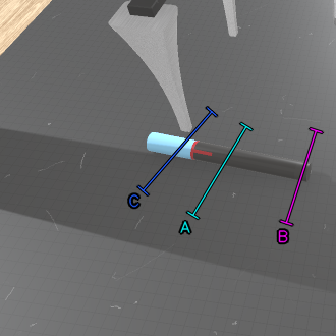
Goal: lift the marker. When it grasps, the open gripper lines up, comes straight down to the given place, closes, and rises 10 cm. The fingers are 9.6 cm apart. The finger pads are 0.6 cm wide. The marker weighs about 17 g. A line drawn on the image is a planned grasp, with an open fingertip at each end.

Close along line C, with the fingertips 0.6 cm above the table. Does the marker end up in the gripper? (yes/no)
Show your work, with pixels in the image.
Open fingertips: [143, 190] and [211, 111]
Way in: clear.
The fingers overlap it by 1.0 cm from their tips.
Width at the pads: 1.7 cm
Once gripped, the pads press on it about 10° from head-on.
Weight: about 17 g
Center of mass: [227, 156], 4.4 cm horizontally from the middle of where it's gripped
The pads can hold that.
Answer: yes
